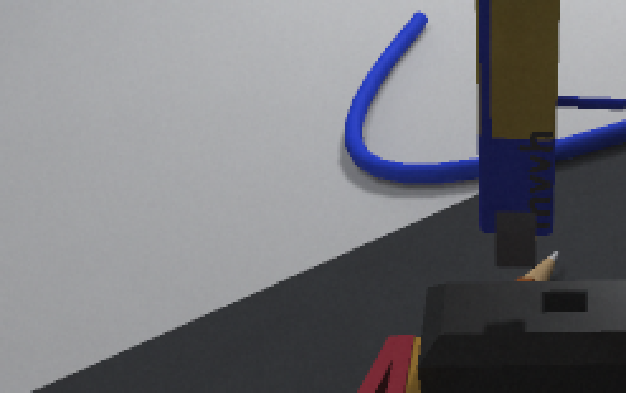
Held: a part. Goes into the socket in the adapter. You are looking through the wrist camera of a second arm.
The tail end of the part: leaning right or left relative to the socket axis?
Right
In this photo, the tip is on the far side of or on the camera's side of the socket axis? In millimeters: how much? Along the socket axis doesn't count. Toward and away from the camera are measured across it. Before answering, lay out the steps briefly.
Tip at (516, 258), socket at (564, 301)
Gap along the axis ≈ 3.5 mm
Pushed straight in, it lands at (517, 285)
Its miss has a component of 18.1 px away from the camera
Scale that way ≈ 5.72 px/mm
Offset = 18.1 / 5.72 = 3.2 mm
Final answer: Far side, 3.2 mm
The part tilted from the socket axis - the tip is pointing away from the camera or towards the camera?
Away
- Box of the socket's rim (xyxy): [543, 291, 585, 311]
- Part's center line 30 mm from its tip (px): (518, 11)
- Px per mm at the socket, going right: 9.4
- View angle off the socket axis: 52 degrees
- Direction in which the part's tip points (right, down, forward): [-0.03, 0.70, 0.71]
